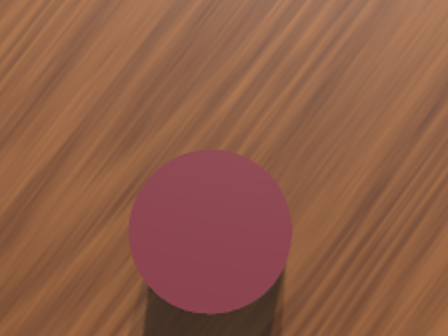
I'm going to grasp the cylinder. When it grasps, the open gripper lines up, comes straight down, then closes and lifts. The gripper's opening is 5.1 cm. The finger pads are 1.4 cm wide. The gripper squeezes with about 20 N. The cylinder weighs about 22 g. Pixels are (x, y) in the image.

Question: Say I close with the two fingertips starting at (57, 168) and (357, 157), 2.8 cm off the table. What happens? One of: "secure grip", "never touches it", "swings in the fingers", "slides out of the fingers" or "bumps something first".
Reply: secure grip
